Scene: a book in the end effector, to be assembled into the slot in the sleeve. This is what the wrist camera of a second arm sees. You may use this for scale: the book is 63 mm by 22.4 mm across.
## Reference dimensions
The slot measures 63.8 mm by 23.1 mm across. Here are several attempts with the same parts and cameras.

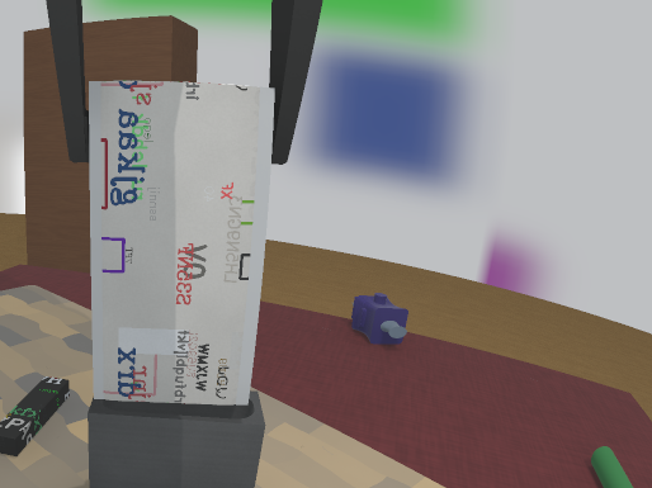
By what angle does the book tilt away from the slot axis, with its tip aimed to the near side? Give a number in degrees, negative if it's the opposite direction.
-1

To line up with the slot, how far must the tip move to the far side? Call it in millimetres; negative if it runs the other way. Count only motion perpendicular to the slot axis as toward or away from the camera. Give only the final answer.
-2.3

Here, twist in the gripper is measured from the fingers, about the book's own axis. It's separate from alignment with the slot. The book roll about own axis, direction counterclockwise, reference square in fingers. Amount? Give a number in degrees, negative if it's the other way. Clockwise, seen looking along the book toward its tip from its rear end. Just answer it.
-4

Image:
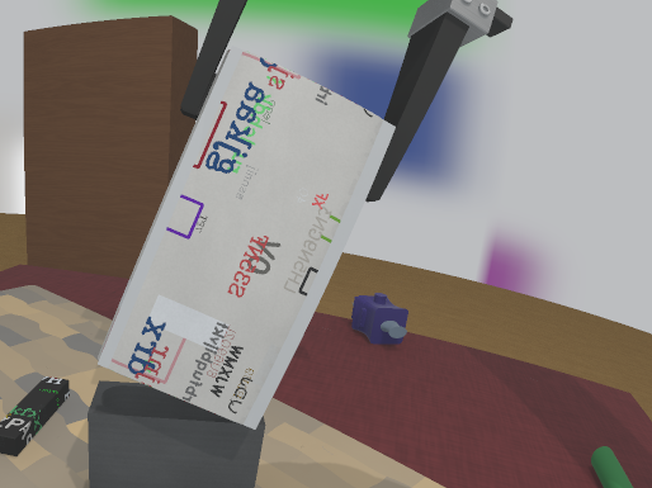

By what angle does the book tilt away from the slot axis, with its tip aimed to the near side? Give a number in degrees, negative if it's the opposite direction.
+9

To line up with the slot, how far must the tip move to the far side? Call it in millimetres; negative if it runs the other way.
+17.3

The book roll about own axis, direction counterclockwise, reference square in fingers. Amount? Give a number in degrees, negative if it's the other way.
0

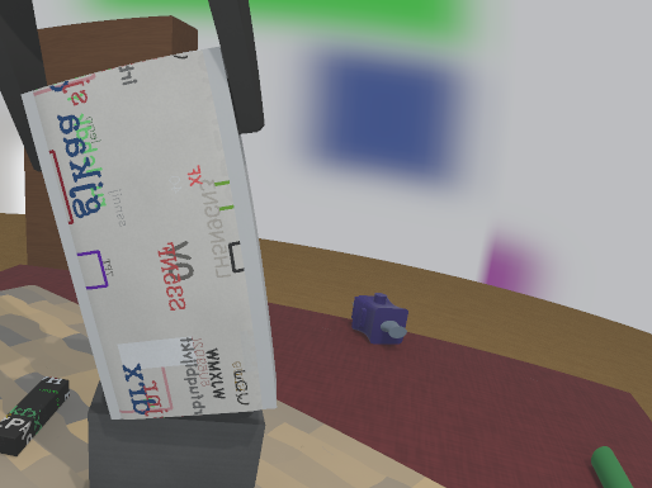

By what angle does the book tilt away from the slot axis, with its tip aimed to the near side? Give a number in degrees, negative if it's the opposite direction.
-4

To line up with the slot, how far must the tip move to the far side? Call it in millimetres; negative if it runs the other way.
+15.7

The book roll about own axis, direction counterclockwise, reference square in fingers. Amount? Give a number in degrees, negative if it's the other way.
+9

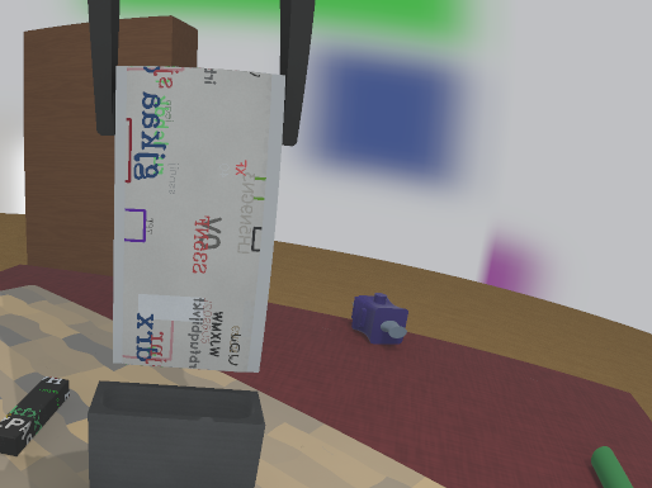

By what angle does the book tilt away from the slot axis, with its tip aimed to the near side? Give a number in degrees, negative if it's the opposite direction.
0

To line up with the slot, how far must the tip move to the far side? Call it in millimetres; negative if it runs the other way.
-19.7

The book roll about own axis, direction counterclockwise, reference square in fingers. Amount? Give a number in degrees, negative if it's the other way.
0

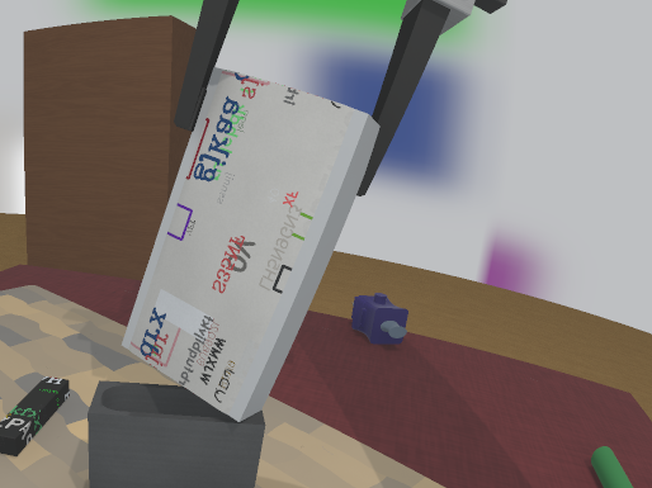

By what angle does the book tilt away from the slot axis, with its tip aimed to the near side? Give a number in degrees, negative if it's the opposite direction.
0

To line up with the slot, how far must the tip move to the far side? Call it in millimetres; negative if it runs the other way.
-6.6

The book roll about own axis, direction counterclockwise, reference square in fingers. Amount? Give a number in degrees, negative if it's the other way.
-26

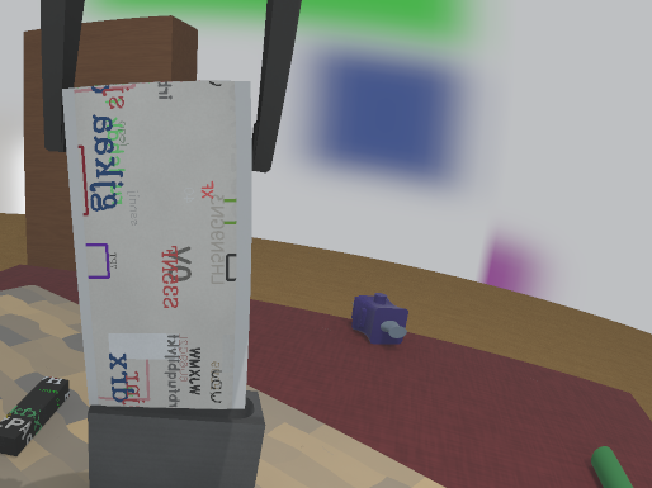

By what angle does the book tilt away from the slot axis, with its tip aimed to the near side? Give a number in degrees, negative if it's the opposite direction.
-1

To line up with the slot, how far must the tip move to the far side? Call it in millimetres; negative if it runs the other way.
+0.9

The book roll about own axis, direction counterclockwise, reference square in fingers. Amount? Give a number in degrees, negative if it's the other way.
0

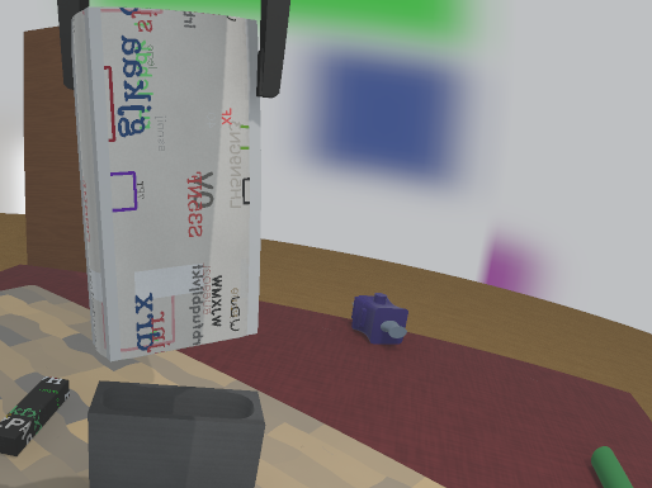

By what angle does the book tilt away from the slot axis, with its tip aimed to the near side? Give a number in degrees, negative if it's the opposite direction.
0

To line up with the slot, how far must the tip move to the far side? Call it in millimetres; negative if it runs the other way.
+1.9

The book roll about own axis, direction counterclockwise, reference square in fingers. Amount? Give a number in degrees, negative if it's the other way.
+28

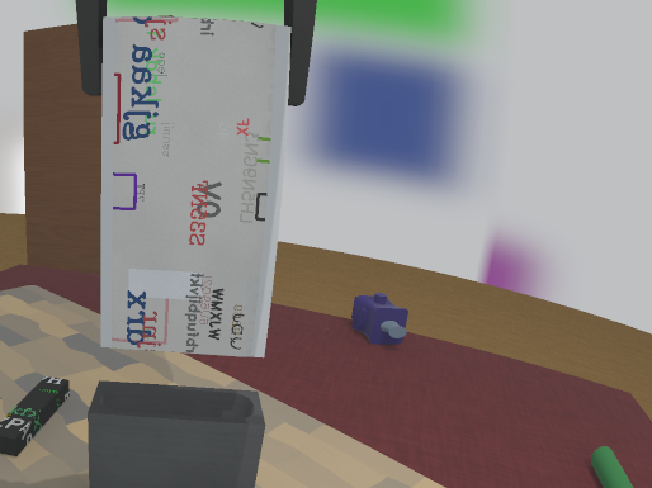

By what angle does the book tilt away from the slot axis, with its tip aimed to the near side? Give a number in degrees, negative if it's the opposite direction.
0

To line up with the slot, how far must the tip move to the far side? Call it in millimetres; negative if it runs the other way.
0.0

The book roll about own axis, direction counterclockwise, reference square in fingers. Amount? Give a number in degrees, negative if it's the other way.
0
